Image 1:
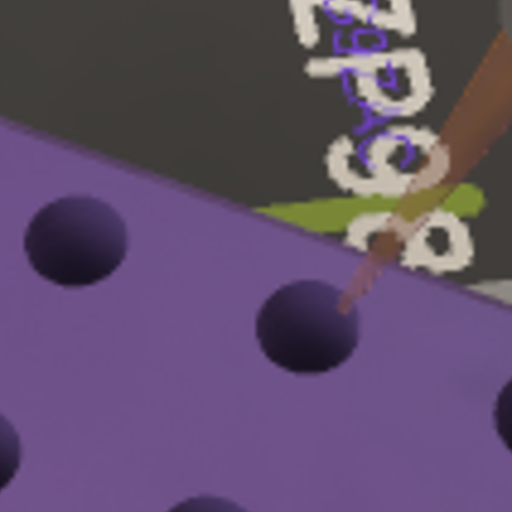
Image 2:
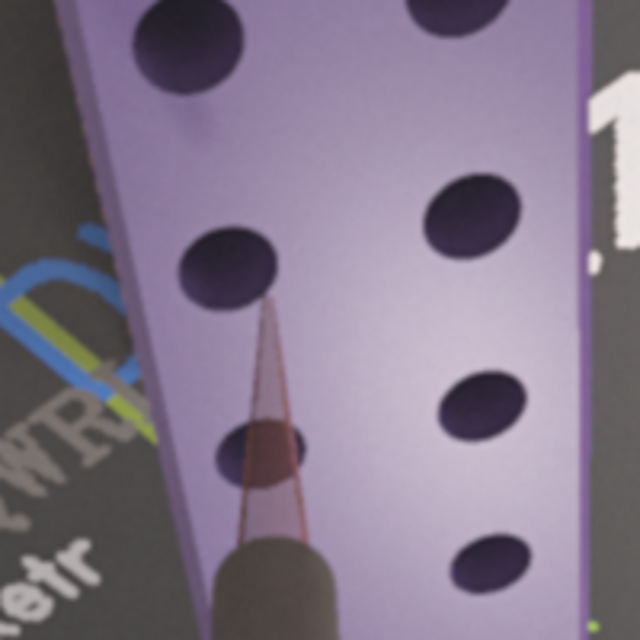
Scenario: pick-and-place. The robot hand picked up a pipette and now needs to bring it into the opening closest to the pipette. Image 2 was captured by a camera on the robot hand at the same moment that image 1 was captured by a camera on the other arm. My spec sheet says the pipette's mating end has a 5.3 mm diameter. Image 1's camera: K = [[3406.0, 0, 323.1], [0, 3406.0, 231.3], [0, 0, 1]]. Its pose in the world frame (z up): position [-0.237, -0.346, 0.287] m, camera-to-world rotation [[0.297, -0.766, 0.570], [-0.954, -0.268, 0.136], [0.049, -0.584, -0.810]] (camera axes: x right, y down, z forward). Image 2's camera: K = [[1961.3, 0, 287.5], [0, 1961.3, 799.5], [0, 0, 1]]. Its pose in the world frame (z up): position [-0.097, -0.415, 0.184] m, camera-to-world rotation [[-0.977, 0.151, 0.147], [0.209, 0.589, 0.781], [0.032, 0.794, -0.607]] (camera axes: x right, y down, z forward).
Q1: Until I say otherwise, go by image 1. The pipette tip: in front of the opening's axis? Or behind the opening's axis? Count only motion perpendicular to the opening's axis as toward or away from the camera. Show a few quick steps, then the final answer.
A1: Image 1: tip at [341, 309], opening at [308, 327]
Image 2: tip at [268, 301], opening at [228, 269]
Let g be the gap along the axis, d the offset away from image 1's camera, and s the offset to the right in image 1
s ≈ 2.9 mm
In image 1 it looks 1.4 mm out along the axis: 0.44 g + 0.9 d - 0.01 s = 1.4
In image 2 it looks 3.3 mm out along the axis: 0.6 g + 0.27 d - 0.75 s = 3.3
Solving: g = 10.8 mm, d = -3.7 mm
Answer: in front

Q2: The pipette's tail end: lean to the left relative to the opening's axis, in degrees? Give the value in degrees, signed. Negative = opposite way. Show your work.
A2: Tip at [341, 309]
30 mm back along its center line: [462, 142]
If it were straight, that would be at [340, 134]
The difference has a component of 122.4 px to the right
At about 13.05 px/mm, that's 122.4 / 13.05 = 9.4 mm
Its tail end leans asin(9.4 / 30) = 18° that way, so its tip points to the left
Answer: -18
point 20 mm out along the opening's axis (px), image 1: [305, 219]
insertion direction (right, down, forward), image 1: [0.01, 0.47, 0.88]
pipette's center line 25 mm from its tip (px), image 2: [270, 429]
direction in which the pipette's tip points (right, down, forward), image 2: [-0.02, -0.59, 0.81]
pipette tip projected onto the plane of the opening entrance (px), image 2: [246, 225]
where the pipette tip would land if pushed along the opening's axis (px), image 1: [342, 365]
